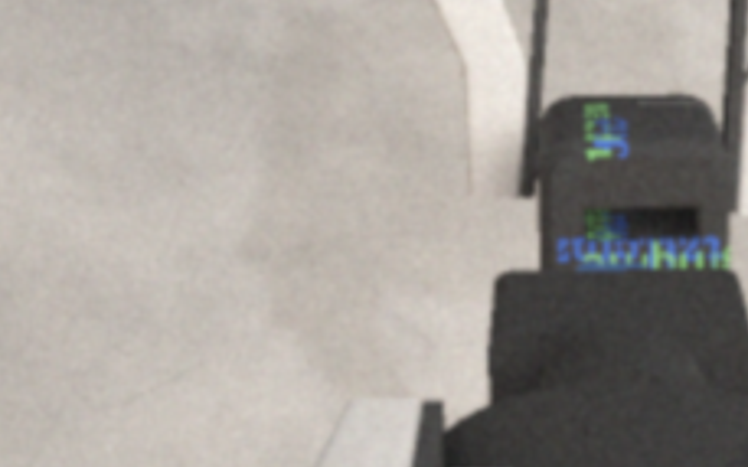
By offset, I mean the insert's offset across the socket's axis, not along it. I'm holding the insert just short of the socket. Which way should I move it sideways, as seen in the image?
Right.
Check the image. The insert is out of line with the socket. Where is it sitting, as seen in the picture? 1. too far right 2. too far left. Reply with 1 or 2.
2
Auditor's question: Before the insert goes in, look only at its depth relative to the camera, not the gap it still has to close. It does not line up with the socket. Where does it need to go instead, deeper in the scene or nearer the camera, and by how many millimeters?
Deeper in the scene, 5 mm
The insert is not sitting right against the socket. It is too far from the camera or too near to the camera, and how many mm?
Too near to the camera, by 5 mm.
